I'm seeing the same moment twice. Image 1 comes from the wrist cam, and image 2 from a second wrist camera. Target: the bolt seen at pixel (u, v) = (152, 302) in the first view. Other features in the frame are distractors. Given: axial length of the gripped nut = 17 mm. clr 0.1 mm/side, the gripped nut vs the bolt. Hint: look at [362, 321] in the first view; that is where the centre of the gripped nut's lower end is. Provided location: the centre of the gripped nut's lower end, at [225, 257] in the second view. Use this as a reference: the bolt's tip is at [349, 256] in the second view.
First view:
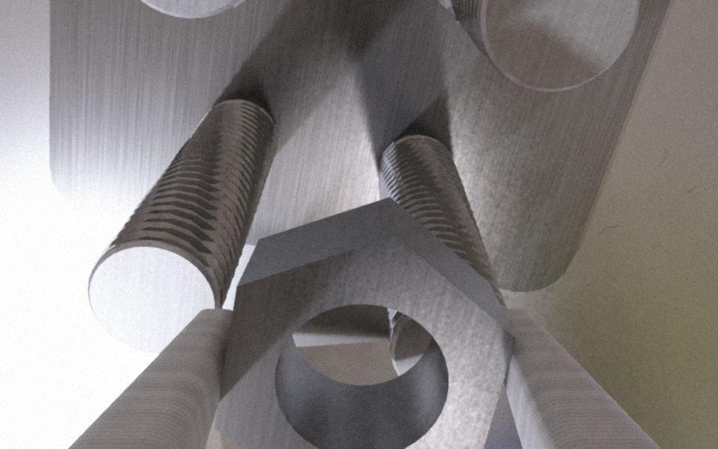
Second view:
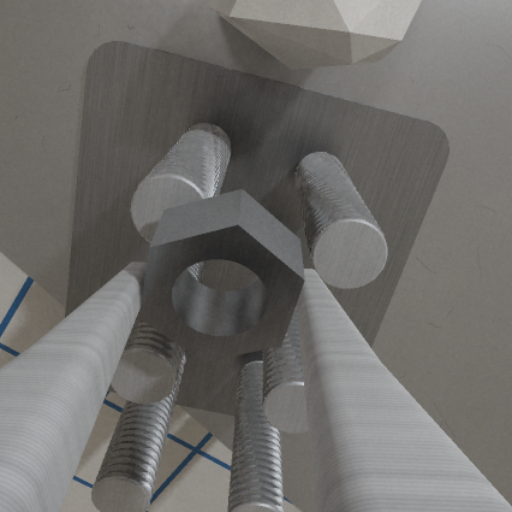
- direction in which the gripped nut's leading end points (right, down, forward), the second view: [0.01, -0.54, 0.84]
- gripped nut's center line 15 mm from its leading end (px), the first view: [361, 375]
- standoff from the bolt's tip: 5 mm
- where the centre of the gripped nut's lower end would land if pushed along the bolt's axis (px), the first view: [362, 303]
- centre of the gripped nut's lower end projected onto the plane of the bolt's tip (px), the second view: [227, 249]
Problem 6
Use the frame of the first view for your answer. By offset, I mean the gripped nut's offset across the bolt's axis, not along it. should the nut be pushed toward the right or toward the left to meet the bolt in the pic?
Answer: toward the left
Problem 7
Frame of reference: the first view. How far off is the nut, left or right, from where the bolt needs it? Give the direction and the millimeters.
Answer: 30 mm right
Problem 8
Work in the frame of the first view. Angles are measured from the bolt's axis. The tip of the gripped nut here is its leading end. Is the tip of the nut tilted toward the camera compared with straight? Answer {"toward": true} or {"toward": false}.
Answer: {"toward": false}
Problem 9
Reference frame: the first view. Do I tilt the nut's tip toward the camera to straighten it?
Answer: Yes.
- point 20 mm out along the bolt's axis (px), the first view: [105, 390]
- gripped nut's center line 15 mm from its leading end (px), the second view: [220, 294]
